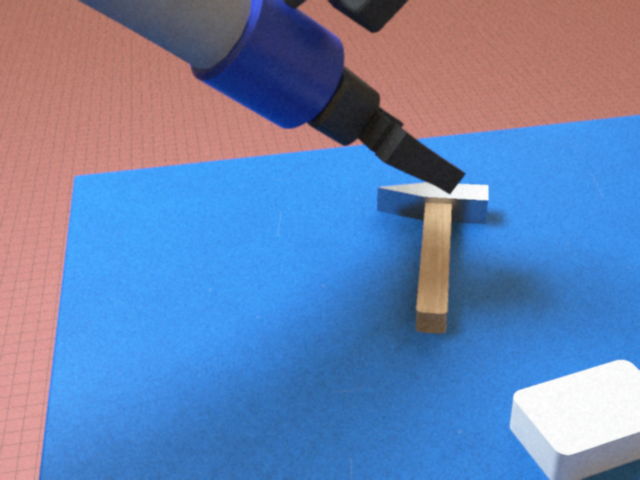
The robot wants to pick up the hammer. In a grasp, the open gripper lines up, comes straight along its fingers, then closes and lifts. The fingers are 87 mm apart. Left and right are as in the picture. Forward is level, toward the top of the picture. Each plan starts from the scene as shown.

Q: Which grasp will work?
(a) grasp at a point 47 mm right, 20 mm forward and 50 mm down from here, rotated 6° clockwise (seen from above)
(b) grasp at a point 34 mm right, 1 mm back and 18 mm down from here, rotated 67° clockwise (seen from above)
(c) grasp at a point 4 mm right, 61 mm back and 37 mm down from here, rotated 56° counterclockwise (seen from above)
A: (a)
